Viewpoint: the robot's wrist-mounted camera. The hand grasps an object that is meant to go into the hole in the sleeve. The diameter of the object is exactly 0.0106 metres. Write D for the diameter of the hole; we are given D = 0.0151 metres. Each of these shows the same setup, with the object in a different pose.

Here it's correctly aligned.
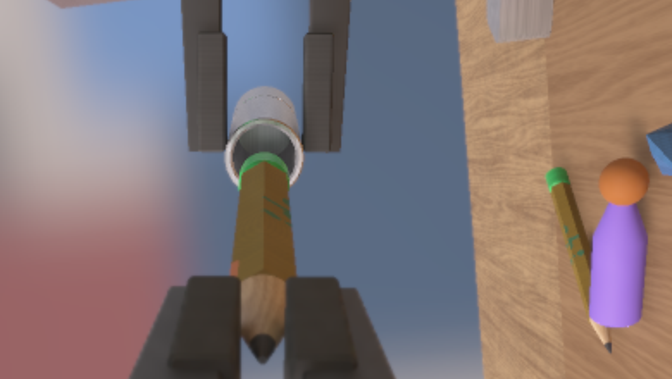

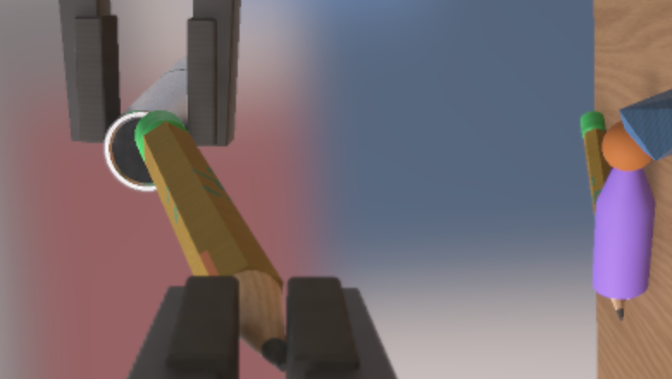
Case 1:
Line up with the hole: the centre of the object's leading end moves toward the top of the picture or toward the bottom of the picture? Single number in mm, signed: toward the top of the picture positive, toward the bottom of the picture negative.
-7.5
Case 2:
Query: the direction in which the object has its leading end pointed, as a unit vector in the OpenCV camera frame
[-0.21, -0.42, 0.88]
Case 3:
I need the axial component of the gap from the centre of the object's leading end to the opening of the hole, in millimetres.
12.2

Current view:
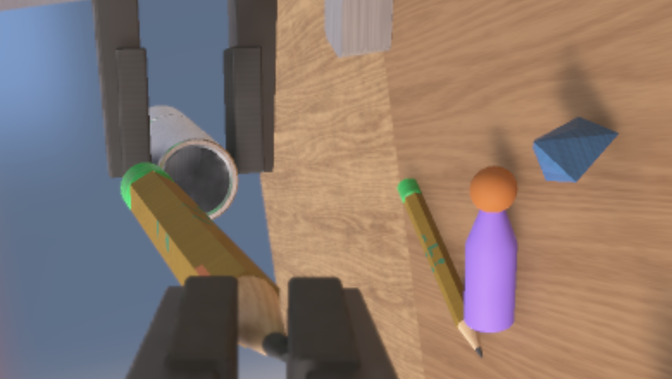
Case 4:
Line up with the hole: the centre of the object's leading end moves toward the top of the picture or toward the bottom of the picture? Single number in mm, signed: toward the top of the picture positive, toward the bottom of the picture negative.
0.0
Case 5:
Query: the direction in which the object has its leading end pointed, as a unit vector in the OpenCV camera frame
[-0.24, -0.32, 0.92]
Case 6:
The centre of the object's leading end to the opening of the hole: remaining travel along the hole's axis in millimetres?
Hard to tell from nearly end-on: roughly 0 to 17 mm. A look from the side would settle it.
